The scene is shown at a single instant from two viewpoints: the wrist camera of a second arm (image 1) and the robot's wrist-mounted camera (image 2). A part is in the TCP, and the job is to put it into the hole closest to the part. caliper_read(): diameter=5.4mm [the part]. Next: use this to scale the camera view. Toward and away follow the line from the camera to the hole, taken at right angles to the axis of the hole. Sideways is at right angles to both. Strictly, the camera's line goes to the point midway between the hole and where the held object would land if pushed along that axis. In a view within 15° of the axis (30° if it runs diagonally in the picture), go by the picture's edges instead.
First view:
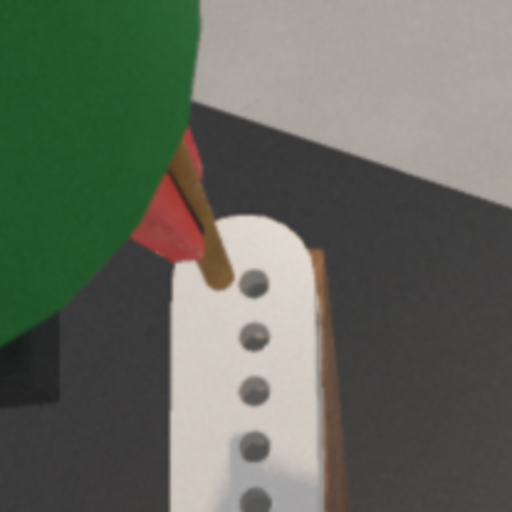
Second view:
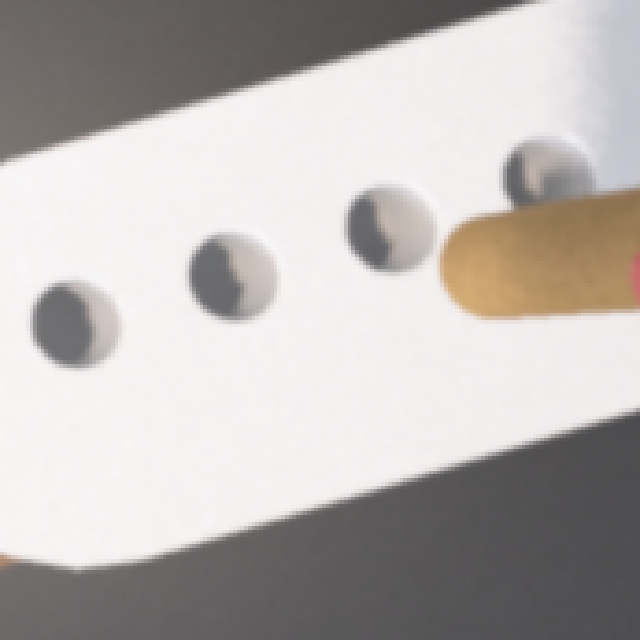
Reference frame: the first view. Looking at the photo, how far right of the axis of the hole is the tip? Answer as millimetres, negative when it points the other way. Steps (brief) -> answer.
Tip at x=219, y=276, hole at x=254, y=337
Gap along the axis ≈ 31.2 mm
Pushed straight in, it lands at x=243, y=340
Its miss has a component of 11.6 px left
Scale that way ≈ 5.08 px/mm
Offset = 11.6 / 5.08 = 2.3 mm
Answer: -2.3
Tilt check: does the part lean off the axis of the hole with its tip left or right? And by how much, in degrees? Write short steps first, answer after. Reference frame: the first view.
Tip at x=219, y=276
30 mm back along its center line: x=185, y=195
If it were straight, that would be at x=188, y=195
The difference has a component of 3.0 px left
At about 6.75 px/mm, that's 3.0 / 6.75 = 0.4 mm
Its back end leans asin(0.4 / 30) = 1° that way, so its tip points right
Answer: 1 degree right
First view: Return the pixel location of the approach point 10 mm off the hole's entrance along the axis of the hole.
x=247, y=318
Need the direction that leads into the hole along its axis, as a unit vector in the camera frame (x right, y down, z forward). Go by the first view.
[0.03, 0.24, 0.97]
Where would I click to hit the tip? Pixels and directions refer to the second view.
x=492, y=267
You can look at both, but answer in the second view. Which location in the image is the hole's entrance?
x=235, y=275
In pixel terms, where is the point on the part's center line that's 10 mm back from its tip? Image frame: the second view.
x=609, y=252
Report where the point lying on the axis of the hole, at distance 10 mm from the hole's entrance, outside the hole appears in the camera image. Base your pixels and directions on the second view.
x=294, y=263
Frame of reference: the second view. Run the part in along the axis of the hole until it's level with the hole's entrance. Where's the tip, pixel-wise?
x=255, y=303
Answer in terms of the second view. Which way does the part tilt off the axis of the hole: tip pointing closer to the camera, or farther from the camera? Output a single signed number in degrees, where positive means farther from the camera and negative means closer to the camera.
0
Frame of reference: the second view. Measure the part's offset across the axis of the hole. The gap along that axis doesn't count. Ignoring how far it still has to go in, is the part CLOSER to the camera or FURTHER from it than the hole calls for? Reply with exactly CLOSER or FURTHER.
FURTHER
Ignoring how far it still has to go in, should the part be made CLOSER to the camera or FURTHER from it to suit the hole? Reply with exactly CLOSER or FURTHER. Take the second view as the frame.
CLOSER
